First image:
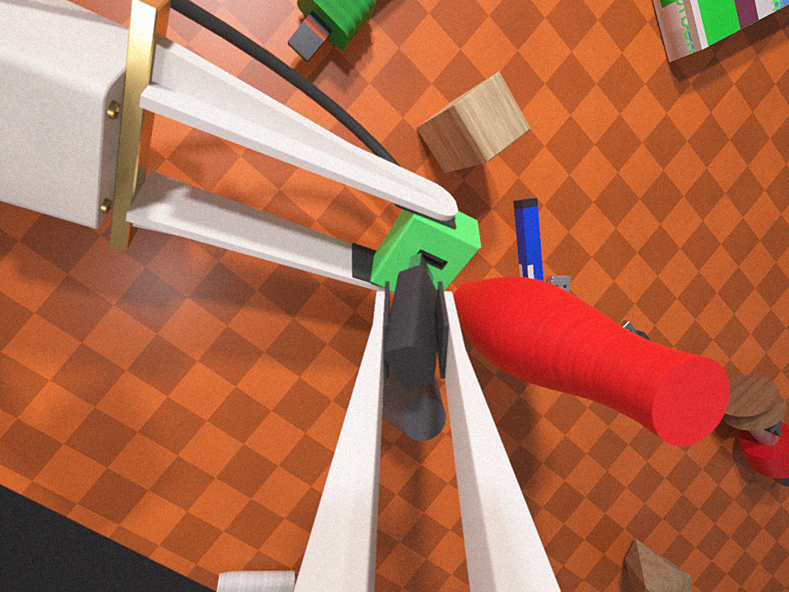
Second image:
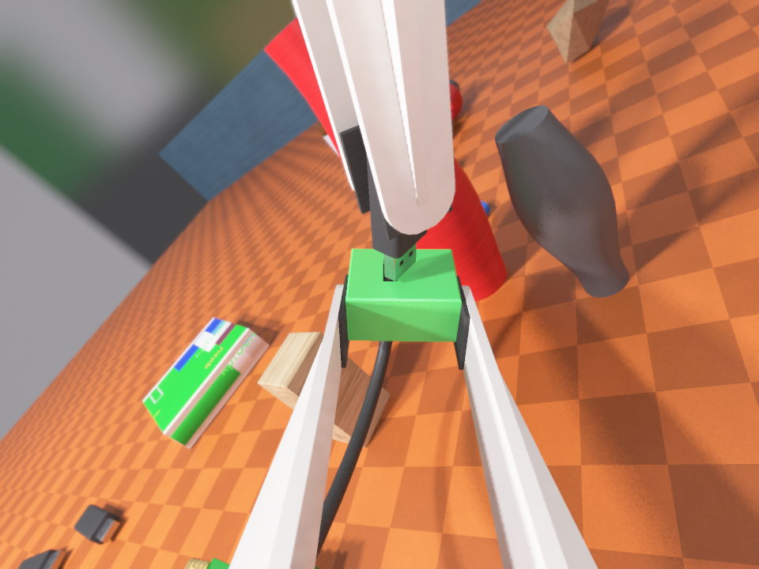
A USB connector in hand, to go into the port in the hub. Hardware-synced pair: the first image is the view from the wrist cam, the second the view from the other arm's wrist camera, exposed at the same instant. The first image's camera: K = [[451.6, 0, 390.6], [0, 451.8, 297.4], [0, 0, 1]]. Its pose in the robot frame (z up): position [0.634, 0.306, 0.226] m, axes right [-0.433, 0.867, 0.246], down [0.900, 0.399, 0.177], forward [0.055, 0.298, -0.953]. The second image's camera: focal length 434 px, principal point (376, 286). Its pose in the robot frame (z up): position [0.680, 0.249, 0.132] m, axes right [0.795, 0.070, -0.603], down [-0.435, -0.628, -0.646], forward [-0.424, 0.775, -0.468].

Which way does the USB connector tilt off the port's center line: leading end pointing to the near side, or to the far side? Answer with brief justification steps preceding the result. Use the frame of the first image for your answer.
Leading end at (422, 266)
50 mm back along its center line: (409, 363)
If it were straight, that would be at (420, 372)
The difference has a component of 8.0 px to the near side
At about 2.12 px/mm, that's 8.0 / 2.12 = 3.8 mm
Its tail end leans asin(3.8 / 50) = 4° that way, so its leading end points to the far side
So: Far side
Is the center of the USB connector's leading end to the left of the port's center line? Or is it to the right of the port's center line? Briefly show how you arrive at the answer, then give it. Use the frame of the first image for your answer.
Leading end at (422, 266), port at (431, 259)
Gap along the axis ≈ 1.9 mm
Pushed straight in, it lands at (422, 263)
Its miss has a component of 9.0 px left
Scale that way ≈ 2.63 px/mm
Offset = 9.0 / 2.63 = 3.4 mm
So: Left
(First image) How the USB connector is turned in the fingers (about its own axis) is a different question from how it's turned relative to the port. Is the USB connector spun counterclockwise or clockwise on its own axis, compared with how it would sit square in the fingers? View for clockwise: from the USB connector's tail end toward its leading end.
Counterclockwise
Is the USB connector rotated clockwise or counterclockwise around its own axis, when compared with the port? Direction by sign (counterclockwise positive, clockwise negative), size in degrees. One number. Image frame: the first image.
-36
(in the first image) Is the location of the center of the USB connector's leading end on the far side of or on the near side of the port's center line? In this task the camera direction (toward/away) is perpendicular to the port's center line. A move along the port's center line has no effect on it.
Far side
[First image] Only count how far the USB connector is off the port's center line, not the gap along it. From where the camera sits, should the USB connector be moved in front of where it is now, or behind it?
in front
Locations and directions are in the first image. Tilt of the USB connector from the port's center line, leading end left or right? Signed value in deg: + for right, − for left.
4
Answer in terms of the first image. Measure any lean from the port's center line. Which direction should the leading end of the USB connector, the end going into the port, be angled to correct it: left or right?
left
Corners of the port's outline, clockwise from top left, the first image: (420, 248), (448, 261), (441, 270), (413, 257)
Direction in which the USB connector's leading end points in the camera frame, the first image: [0.13, -0.62, 0.77]
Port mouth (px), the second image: (390, 269)
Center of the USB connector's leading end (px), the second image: (400, 269)
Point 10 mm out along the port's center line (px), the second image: (390, 244)
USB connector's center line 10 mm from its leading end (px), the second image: (400, 245)
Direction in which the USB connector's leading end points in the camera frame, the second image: [0.04, 0.72, 0.70]
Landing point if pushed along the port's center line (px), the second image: (400, 273)
